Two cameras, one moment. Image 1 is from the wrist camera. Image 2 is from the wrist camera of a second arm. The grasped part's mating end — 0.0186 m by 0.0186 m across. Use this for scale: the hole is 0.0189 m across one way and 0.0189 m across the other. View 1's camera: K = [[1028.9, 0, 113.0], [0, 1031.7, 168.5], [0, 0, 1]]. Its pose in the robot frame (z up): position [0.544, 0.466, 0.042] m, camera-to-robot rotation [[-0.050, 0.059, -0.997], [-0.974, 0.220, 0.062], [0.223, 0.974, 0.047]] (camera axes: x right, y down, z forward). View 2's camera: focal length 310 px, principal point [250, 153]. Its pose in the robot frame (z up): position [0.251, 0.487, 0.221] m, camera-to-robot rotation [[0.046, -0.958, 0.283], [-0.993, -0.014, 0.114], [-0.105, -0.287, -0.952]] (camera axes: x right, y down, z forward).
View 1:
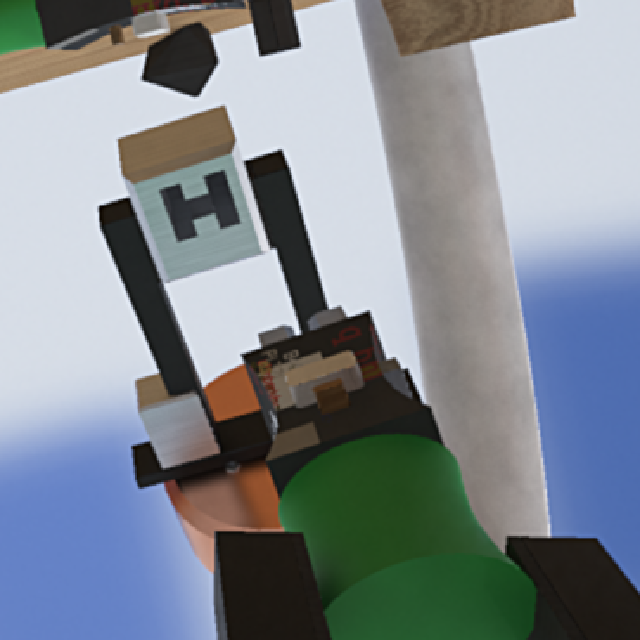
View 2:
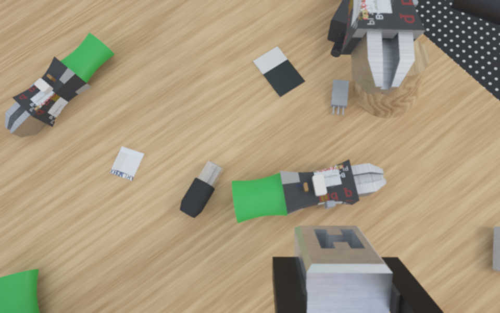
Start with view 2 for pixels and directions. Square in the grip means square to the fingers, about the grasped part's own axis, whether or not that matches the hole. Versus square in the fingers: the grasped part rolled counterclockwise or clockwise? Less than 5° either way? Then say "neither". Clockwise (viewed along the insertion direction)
Counterclockwise
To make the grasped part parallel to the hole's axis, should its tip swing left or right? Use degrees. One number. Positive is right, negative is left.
-5
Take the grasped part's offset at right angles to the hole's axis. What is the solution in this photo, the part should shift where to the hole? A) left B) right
A
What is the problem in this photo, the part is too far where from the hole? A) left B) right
B
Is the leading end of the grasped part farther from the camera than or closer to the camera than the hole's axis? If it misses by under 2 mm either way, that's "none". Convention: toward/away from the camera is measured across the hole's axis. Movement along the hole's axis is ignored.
Farther
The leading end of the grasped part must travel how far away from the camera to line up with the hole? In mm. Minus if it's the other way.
-6.4
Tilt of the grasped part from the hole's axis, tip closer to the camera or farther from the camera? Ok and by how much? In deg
Closer, 20°
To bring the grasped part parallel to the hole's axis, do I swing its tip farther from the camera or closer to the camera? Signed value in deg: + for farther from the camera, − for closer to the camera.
20
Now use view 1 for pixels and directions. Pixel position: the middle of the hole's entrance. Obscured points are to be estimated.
[200, 206]
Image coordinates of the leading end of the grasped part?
[306, 343]
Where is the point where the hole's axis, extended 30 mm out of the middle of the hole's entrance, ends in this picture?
[216, 271]
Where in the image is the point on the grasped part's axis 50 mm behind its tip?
[349, 446]
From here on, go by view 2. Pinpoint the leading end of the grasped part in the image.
[382, 90]
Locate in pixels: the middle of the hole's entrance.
[337, 238]
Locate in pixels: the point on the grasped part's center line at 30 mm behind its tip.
[378, 24]
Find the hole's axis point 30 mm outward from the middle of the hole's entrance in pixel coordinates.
[341, 174]
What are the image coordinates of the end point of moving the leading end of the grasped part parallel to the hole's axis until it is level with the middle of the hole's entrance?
[371, 236]
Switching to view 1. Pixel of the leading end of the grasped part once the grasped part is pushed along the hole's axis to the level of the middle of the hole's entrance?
[253, 185]
